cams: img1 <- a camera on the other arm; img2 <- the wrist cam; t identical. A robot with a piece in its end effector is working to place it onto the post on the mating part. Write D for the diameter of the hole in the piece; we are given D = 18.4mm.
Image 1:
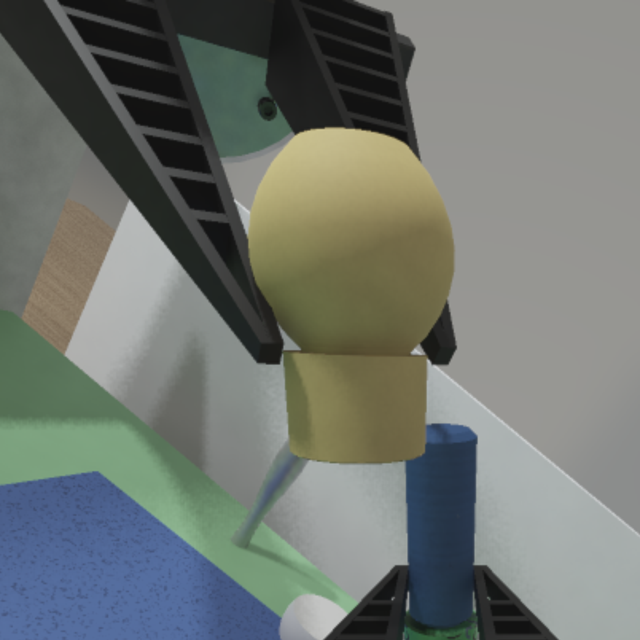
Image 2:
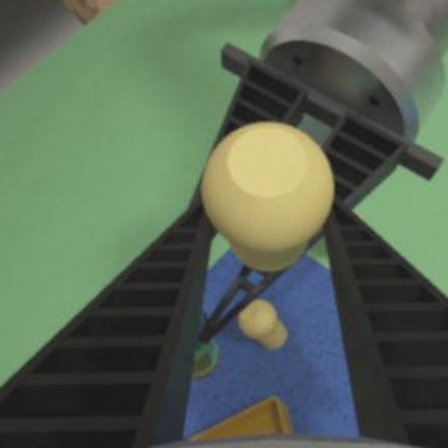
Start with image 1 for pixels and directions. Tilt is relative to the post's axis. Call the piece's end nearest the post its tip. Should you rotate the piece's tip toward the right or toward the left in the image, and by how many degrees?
Toward the right, 2°
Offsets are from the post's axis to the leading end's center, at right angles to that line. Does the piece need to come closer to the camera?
No.
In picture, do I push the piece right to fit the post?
Yes
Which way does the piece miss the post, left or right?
left
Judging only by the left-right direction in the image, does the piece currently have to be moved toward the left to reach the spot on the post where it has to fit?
No
